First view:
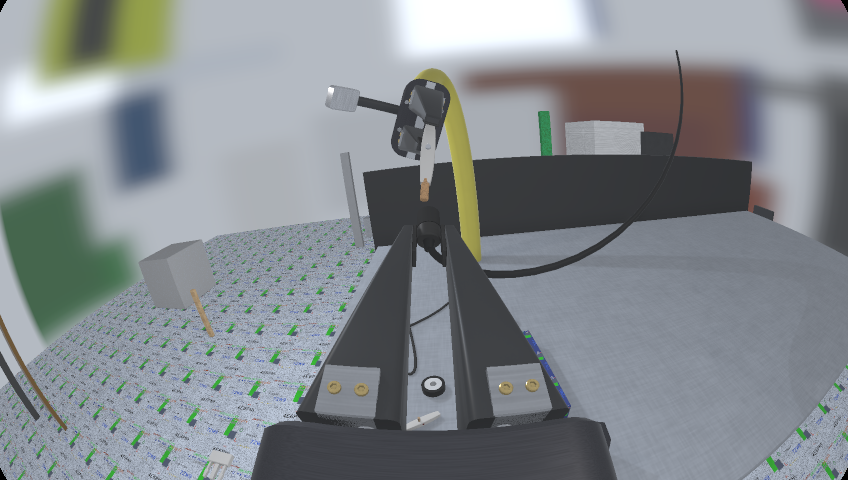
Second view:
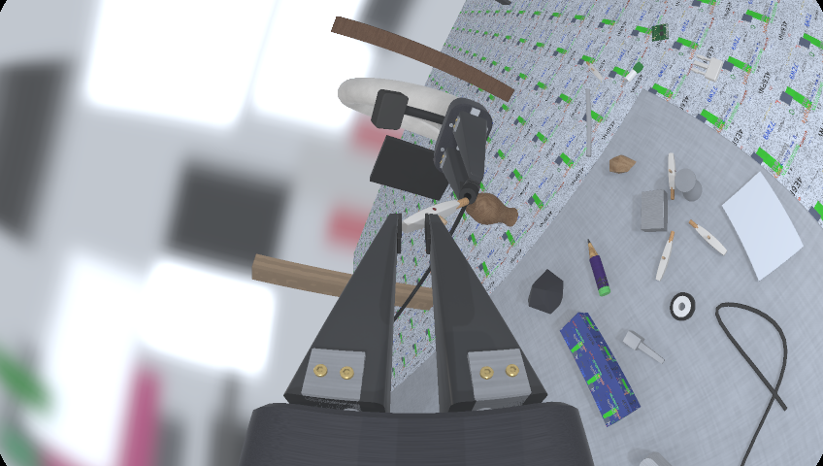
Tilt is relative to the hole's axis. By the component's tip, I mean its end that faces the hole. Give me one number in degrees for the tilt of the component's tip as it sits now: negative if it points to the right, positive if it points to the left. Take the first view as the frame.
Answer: +5°

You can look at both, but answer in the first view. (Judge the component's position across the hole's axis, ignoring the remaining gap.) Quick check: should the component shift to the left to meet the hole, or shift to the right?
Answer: It should shift to the right.

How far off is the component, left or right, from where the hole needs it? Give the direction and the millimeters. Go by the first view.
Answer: 2.8 mm left

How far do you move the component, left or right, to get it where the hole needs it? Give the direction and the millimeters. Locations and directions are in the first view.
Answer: 2.8 mm right

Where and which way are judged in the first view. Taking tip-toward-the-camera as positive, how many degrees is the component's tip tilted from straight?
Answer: -25 degrees

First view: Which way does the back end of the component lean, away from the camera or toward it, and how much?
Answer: Toward the camera, 25 degrees.
